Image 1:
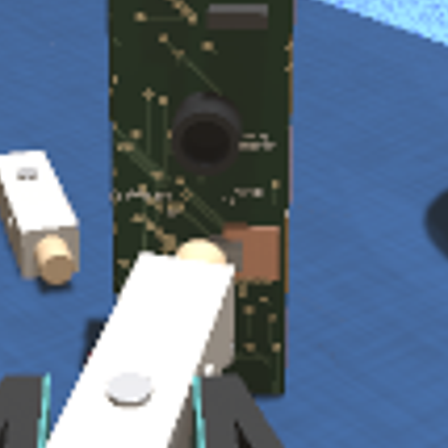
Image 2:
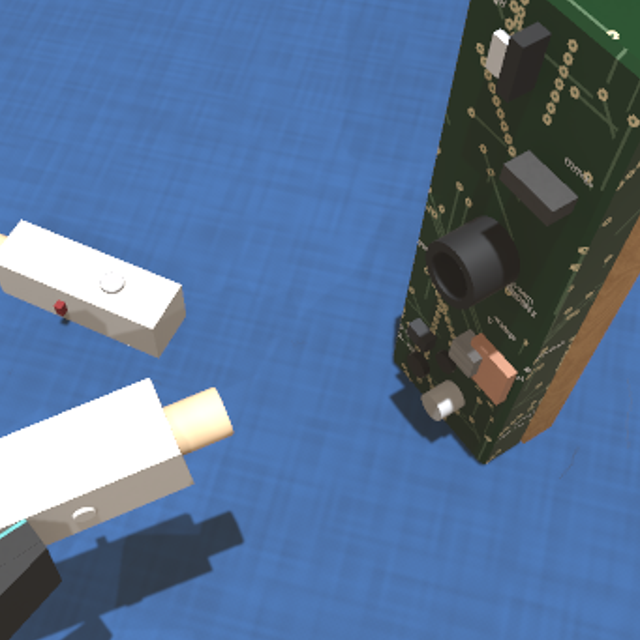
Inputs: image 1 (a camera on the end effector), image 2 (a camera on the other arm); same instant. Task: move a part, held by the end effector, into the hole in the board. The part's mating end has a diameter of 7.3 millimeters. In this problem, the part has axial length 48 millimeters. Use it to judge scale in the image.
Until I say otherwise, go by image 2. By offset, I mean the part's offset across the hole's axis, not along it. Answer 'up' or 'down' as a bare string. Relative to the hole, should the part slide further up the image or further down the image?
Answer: up
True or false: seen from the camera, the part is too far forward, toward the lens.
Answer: True
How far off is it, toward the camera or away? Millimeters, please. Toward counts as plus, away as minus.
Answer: +2 mm
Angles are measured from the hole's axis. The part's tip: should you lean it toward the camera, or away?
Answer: away
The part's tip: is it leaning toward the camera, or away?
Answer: toward
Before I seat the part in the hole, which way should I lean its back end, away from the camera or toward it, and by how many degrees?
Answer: Toward the camera, by 9.8 degrees.
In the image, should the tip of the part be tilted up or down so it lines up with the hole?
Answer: up
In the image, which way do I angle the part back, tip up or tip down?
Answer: Tip up
